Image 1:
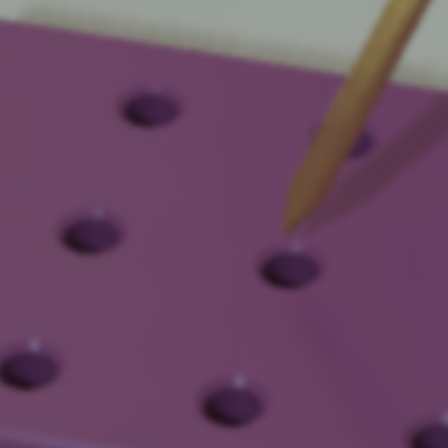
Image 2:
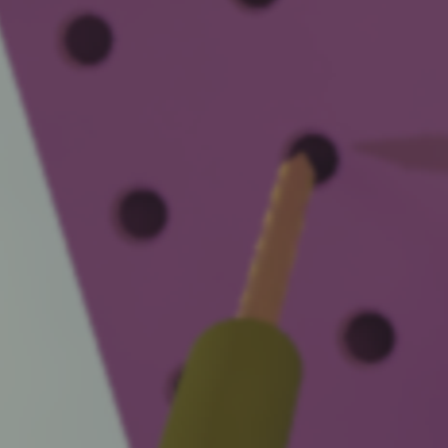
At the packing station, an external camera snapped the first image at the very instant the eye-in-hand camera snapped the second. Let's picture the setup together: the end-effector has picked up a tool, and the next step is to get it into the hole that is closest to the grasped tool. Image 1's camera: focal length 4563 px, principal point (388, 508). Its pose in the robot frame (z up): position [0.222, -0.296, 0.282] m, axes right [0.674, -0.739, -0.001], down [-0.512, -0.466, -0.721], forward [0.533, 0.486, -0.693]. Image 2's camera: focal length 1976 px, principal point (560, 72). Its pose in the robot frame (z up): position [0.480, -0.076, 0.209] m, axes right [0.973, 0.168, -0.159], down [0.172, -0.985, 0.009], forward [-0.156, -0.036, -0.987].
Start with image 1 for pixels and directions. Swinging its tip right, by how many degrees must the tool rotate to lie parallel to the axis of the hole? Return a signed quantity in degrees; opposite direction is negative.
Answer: +22.1
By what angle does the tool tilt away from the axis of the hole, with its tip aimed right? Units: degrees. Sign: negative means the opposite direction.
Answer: -22.1
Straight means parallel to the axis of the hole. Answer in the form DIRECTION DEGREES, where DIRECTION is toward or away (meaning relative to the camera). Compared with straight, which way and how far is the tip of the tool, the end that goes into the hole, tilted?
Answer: away 3.3
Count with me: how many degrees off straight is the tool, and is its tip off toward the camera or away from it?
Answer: 3.3 degrees, away from the camera.
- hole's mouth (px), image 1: (290, 265)
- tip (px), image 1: (284, 234)
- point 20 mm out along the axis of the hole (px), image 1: (286, 77)
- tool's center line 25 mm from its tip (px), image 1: (398, 20)
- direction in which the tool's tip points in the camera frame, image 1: [-0.38, 0.64, 0.67]
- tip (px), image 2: (302, 155)
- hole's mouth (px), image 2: (311, 159)
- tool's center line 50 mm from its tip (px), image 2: (225, 443)
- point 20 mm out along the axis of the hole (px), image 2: (242, 172)
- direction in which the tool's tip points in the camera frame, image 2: [-0.02, -0.35, 0.94]
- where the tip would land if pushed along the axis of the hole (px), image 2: (311, 153)
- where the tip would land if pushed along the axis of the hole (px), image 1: (285, 262)
